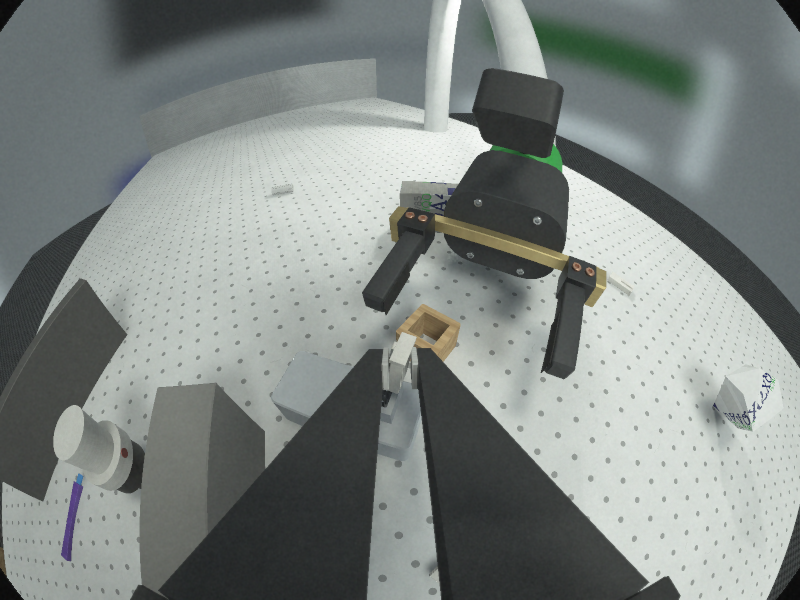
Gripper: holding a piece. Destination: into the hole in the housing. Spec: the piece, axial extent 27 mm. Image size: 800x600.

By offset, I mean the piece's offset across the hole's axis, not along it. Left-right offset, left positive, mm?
-5.7 mm
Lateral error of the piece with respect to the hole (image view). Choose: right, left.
Right
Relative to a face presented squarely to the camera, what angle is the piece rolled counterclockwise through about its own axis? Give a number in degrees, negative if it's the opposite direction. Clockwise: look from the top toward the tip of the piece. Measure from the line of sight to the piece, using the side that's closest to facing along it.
-9
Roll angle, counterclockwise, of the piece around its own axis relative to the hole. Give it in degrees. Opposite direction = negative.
-2
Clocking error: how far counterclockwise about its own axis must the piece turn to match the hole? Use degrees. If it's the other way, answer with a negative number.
2
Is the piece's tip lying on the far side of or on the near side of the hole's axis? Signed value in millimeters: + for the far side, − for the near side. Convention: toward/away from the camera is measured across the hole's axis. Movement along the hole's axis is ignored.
3.2
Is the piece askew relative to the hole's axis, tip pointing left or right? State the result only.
Left
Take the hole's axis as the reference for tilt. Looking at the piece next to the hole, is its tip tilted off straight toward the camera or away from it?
Its tip is tilted off away from the camera.
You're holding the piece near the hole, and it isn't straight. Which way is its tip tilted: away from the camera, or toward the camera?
away
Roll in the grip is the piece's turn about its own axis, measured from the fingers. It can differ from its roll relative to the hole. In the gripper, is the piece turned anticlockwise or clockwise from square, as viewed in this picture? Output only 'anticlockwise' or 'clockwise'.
clockwise
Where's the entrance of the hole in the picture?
[384, 394]
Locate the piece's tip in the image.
[396, 380]
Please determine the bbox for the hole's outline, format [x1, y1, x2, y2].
[373, 381, 395, 408]
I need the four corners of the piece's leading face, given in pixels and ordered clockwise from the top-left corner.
[395, 368], [406, 372], [397, 394], [385, 390]
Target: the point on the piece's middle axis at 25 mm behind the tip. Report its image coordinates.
[402, 350]
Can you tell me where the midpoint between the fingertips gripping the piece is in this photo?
[399, 359]
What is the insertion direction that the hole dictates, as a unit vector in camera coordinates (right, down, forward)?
[0.01, 0.70, 0.72]
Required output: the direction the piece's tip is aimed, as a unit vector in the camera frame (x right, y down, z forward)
[-0.10, 0.67, 0.73]
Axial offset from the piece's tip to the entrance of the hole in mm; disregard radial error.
6.1 mm
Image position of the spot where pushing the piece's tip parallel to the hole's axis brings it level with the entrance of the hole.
[396, 387]
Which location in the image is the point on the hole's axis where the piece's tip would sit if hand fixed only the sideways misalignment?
[383, 388]
